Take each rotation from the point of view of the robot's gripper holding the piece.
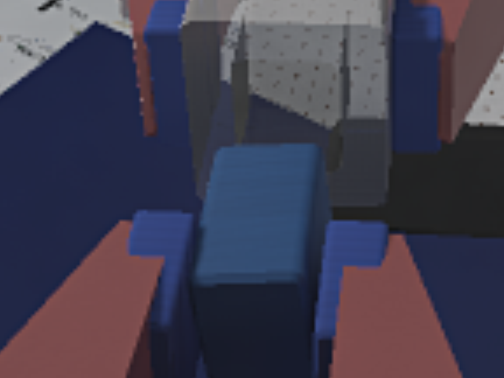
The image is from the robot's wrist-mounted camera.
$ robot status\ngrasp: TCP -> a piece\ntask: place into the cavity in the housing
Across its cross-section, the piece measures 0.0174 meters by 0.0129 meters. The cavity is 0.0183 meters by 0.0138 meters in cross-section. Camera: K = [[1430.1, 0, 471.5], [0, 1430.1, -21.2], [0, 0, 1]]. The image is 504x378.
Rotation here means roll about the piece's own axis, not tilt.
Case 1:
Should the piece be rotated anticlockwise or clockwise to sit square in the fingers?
Clockwise
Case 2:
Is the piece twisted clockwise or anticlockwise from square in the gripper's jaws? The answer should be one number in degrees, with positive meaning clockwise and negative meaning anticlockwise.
-7
